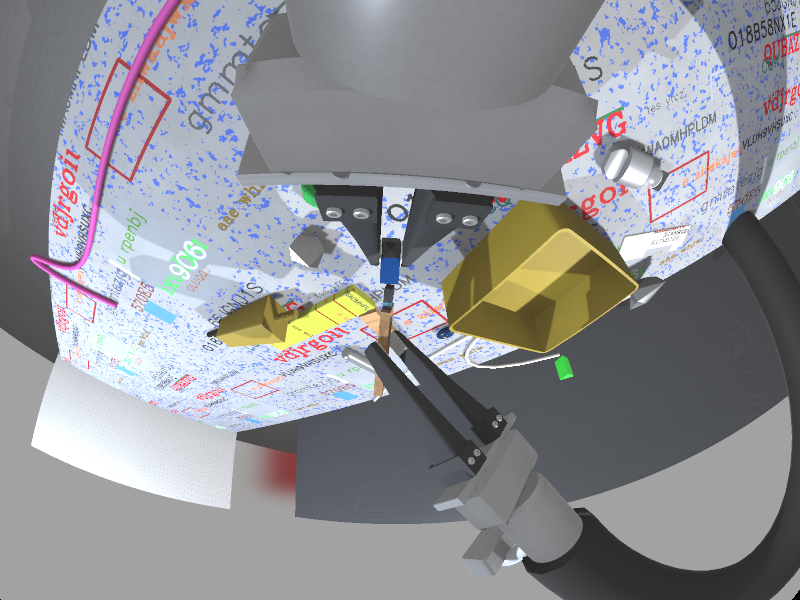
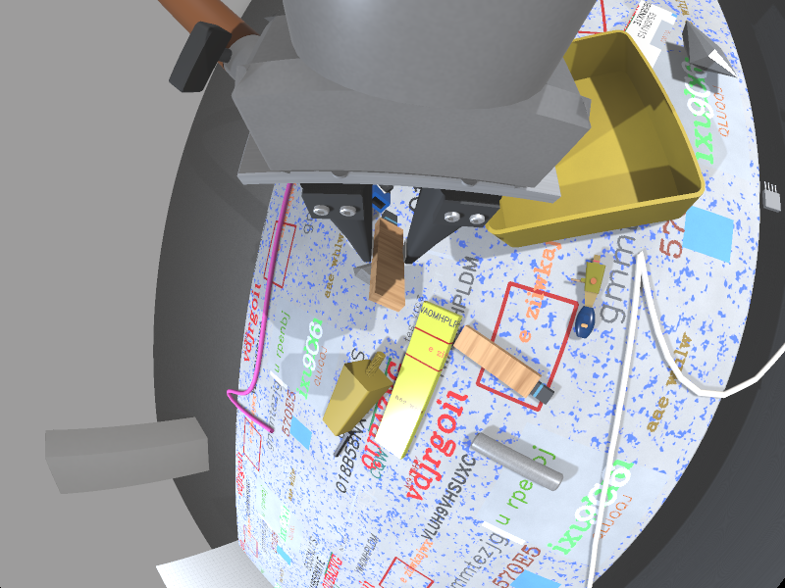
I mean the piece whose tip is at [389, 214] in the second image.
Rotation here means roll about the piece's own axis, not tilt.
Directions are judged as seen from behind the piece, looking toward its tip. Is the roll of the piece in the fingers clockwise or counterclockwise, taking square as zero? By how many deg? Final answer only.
Clockwise, 29°
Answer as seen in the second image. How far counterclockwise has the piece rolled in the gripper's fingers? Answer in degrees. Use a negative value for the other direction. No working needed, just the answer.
-29
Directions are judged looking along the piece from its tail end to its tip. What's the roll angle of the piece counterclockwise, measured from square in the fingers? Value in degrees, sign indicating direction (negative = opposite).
-29
